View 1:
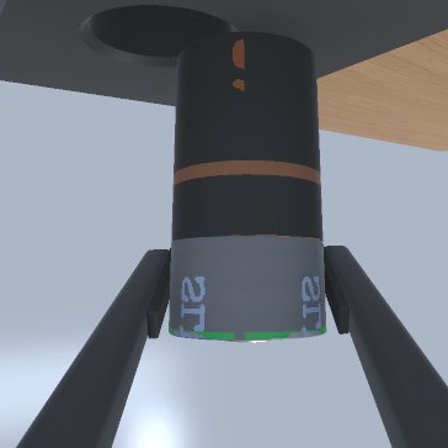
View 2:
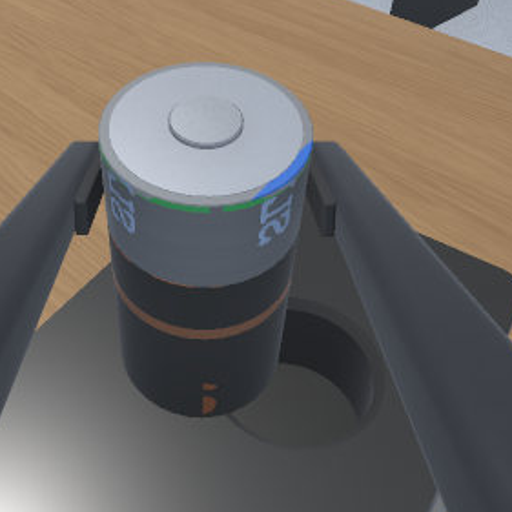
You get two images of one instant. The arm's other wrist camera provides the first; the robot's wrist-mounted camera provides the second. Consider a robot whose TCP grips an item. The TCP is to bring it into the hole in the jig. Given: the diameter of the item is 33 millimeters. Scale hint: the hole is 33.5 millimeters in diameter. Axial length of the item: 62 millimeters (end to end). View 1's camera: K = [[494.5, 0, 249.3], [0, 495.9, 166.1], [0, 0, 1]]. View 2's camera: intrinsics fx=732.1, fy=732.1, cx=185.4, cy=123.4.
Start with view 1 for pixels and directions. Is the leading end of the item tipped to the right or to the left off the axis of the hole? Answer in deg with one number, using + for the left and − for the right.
-1
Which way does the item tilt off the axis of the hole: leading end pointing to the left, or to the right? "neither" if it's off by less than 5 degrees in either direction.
neither
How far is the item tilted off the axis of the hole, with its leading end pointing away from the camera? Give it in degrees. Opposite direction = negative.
+5
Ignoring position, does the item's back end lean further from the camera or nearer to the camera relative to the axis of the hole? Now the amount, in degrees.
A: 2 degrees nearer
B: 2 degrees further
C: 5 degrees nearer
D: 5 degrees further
C
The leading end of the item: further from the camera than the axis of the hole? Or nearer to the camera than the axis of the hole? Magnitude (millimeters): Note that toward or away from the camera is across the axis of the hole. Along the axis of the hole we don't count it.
0.0 mm
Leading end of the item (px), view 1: (246, 64)
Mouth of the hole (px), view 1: (162, 41)
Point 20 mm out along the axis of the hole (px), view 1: (161, 124)
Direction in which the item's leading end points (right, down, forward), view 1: [0.00, -0.97, 0.23]
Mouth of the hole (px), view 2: (294, 366)
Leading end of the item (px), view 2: (200, 342)
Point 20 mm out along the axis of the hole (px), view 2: (302, 303)
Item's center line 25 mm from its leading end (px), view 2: (201, 269)
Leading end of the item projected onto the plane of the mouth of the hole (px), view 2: (199, 358)
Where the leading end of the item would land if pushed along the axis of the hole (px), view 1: (246, 42)
